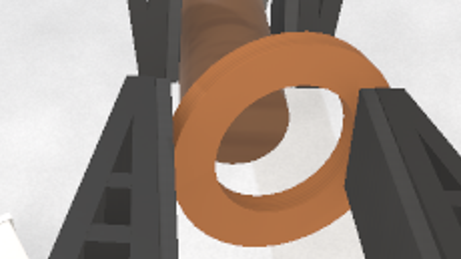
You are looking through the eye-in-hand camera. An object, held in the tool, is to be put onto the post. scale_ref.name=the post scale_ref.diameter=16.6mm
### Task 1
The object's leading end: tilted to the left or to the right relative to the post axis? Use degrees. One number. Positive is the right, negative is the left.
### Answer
-16.7

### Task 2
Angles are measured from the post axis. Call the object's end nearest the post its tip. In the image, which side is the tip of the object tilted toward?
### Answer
Left

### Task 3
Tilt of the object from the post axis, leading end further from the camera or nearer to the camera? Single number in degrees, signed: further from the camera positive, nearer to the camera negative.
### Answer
-5.5

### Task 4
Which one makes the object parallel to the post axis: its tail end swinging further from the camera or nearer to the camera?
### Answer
nearer

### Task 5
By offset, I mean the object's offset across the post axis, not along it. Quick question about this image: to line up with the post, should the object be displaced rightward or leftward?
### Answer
It should be displaced leftward.

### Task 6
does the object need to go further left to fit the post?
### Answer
yes
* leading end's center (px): x=275, y=134
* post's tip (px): x=234, y=119
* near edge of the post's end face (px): x=226, y=72
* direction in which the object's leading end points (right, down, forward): [-0.24, -0.44, 0.87]
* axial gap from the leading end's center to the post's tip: 5.3 mm
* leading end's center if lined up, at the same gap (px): x=237, y=138
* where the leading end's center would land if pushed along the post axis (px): x=271, y=116
